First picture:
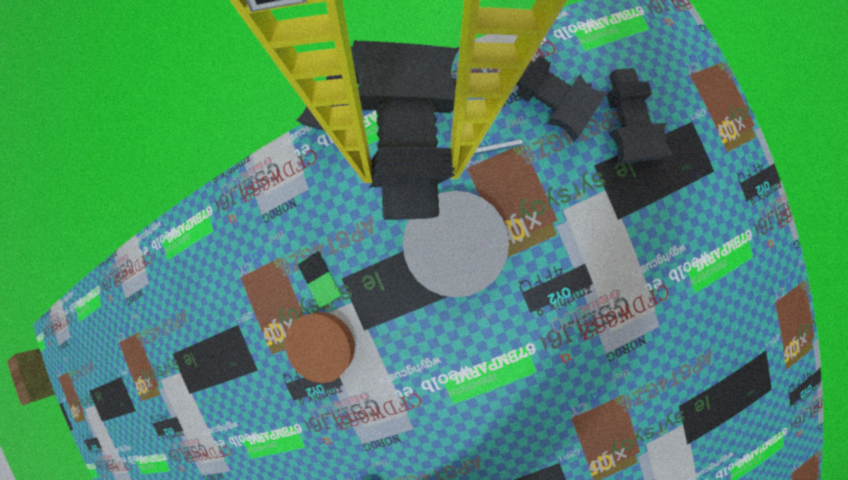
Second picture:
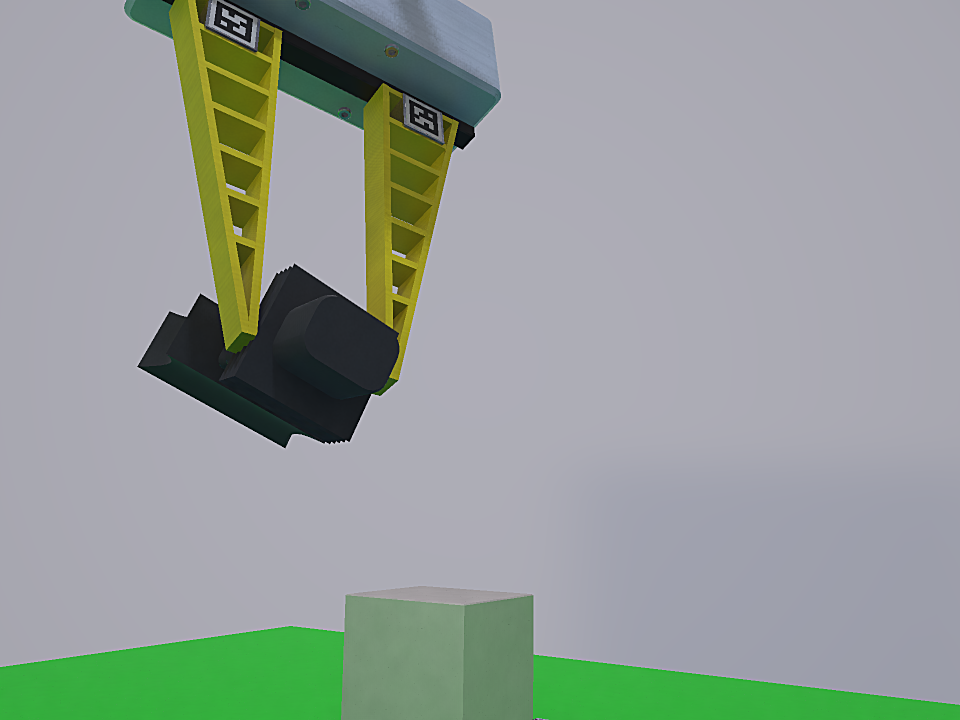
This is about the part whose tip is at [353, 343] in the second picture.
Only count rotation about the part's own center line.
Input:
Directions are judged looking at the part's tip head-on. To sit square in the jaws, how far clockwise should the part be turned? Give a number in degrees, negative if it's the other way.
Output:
-14

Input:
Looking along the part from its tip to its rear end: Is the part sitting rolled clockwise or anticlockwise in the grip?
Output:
Clockwise

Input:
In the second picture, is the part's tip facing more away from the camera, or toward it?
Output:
Toward

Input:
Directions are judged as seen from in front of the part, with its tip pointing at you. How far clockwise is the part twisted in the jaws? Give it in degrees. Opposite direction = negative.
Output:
14
